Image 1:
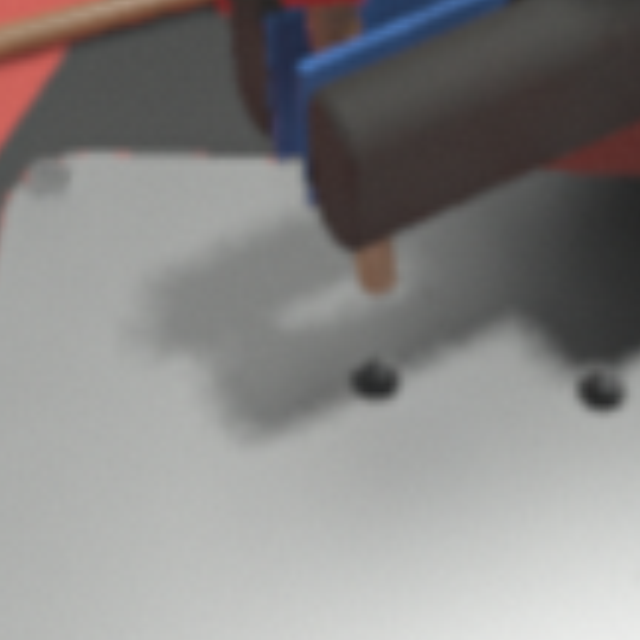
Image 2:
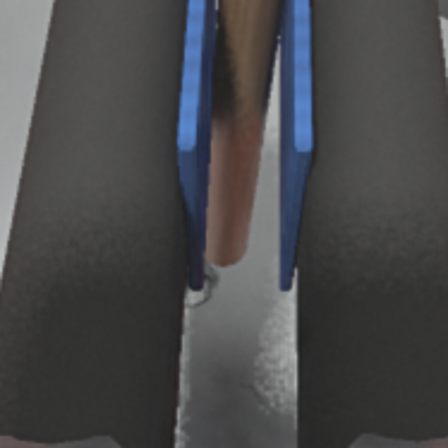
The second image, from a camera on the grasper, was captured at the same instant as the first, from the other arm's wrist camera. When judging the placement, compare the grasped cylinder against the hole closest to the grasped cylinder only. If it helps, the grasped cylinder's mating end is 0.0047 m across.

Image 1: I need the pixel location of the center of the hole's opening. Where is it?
[375, 379]
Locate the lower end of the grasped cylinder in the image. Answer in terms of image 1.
[378, 280]
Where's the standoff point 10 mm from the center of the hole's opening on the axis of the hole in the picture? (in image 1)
[375, 335]
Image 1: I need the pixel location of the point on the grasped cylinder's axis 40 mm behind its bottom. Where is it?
[337, 39]
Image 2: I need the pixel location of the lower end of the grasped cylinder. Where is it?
[223, 246]
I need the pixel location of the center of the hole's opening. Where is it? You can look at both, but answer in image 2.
[189, 278]
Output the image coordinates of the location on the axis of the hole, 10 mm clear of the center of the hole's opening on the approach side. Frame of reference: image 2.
[186, 240]
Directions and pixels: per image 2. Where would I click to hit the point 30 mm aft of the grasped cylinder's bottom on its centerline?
[246, 49]
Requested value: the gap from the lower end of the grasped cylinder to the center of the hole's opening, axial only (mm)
14.5 mm
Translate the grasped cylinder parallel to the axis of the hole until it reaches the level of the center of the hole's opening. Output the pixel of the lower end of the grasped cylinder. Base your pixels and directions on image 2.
[223, 300]
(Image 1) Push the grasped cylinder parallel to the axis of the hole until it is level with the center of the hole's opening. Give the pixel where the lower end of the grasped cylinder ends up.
[377, 347]
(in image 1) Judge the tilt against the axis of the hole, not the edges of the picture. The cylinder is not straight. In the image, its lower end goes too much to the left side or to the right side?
right
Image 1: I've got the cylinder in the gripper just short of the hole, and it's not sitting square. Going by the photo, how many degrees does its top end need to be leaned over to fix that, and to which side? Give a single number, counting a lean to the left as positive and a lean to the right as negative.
-6°
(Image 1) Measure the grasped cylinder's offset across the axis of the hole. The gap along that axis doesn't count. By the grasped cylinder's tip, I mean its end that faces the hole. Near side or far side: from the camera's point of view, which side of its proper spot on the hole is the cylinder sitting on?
Far side
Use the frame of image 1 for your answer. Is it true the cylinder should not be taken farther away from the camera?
Yes
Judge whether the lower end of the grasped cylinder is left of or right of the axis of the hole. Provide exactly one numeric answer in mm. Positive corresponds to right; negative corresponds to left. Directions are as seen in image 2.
3.6
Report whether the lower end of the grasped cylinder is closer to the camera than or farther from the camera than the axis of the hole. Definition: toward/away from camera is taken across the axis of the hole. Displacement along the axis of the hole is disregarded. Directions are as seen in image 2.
closer
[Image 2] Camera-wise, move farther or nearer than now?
Farther
